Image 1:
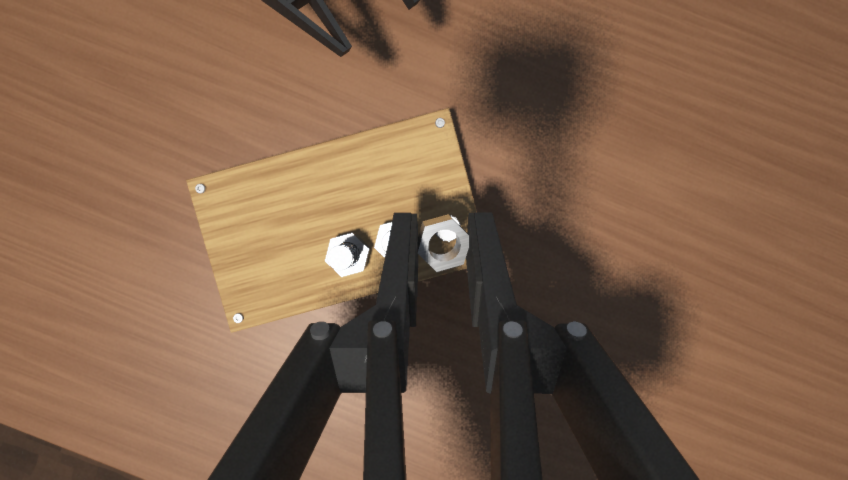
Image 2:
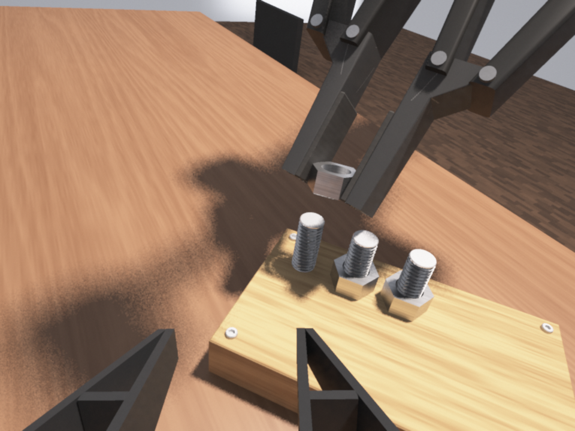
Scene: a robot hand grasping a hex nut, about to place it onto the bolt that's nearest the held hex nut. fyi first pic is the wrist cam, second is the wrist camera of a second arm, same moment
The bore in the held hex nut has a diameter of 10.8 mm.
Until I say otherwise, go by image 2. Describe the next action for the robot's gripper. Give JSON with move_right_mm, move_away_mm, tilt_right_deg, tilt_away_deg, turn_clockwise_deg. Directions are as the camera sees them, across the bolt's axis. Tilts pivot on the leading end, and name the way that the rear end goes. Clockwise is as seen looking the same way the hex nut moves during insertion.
{"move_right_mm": -4.6, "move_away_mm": -1.9, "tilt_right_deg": -1, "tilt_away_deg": -14, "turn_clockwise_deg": 0}
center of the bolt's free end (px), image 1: (448, 228)
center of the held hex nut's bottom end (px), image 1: (440, 239)
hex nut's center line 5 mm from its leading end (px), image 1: (443, 243)
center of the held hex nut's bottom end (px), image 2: (331, 191)
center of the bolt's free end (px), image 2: (312, 219)
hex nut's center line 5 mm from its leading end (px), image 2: (334, 178)
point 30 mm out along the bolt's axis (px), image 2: (326, 149)
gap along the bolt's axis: 13.0 mm
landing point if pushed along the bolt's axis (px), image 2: (324, 219)
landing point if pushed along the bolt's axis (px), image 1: (439, 238)
